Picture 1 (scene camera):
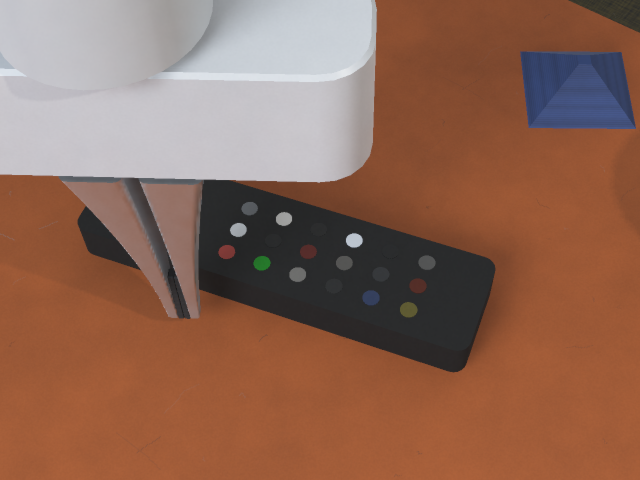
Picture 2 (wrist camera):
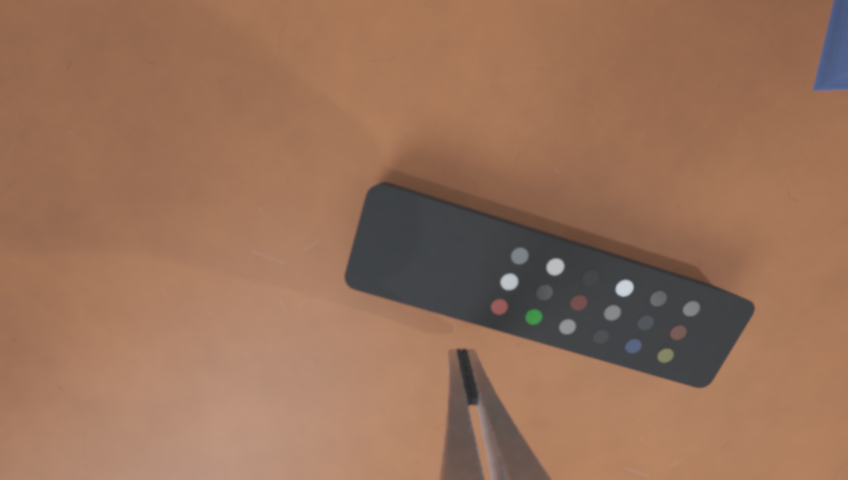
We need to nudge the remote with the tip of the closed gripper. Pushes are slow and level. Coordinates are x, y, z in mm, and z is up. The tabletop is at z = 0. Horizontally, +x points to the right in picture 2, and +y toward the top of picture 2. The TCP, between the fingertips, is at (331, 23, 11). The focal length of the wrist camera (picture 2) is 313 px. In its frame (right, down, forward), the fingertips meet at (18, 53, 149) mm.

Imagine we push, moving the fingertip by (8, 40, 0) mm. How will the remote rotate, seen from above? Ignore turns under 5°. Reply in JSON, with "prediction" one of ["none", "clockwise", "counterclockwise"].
{"prediction": "clockwise"}
